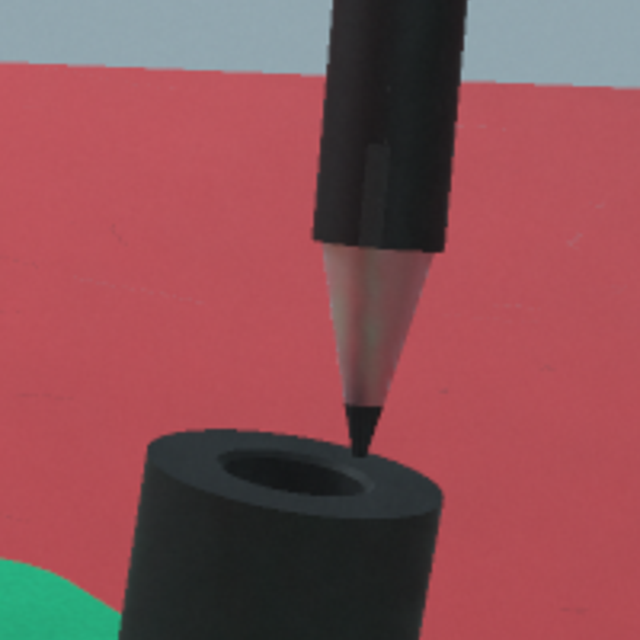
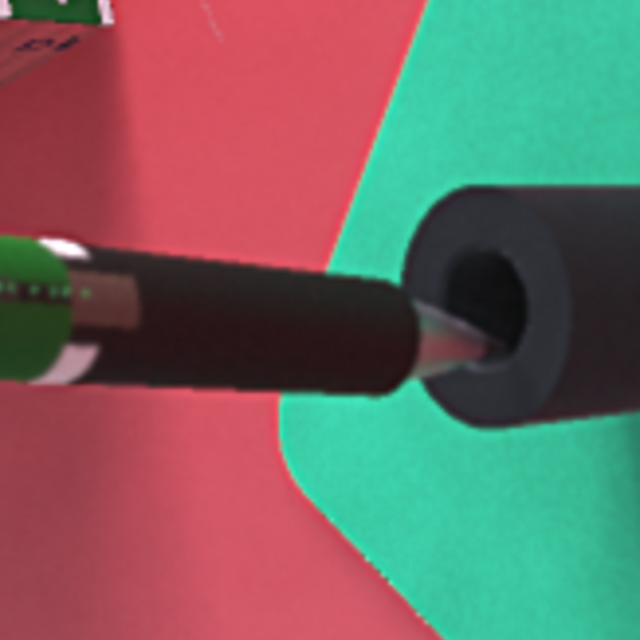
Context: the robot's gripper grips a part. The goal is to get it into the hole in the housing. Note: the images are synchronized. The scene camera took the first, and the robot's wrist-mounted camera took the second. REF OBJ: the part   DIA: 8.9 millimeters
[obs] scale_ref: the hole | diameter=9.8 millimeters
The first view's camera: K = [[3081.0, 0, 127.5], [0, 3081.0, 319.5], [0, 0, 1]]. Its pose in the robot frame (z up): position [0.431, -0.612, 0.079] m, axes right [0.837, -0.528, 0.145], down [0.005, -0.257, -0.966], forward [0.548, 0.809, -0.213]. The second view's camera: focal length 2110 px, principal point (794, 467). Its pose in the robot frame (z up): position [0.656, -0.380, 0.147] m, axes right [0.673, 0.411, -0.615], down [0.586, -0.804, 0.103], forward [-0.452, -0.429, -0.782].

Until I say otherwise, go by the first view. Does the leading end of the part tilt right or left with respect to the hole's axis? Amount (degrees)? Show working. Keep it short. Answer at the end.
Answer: Leading end at (359, 456)
20 mm back along its center line: (385, 161)
If it were straight, that would be at (407, 167)
The difference has a component of 22.6 px left
At about 15.09 px/mm, that's 22.6 / 15.09 = 1.5 mm
Its back end leans asin(1.5 / 20) = 4° that way, so its leading end points right
So: Right, 4°

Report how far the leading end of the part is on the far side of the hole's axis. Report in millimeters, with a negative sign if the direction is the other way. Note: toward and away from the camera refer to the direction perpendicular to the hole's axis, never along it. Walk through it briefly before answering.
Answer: The first view: leading end at (359, 456), hole at (295, 472)
The second view: leading end at (502, 347), hole at (482, 307)
Let g be the gap along the axis, d the offset away from the first view's camera, and s the offset to the right in the first view
s ≈ 4.1 mm
In the first view it looks 1.7 mm out along the axis: 0.97 g + 0.25 d = 1.7
In the second view it looks -1.4 mm out along the axis: 0.72 g - 0.66 d - 0.19 s = -1.4
Solving: g = 1.2 mm, d = 2.2 mm
So: 2.2

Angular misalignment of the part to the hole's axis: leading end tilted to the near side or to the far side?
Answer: Near side
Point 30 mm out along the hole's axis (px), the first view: (367, 29)
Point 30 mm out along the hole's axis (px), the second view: (171, 326)
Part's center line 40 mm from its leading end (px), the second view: (96, 315)
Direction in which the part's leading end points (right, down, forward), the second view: [0.54, 0.00, 0.84]
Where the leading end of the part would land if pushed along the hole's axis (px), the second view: (513, 347)
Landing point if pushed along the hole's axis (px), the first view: (356, 474)

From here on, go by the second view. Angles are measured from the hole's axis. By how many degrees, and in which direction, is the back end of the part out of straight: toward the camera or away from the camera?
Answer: 6°, toward the camera

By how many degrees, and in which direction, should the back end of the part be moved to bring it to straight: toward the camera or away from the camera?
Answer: 6°, away from the camera
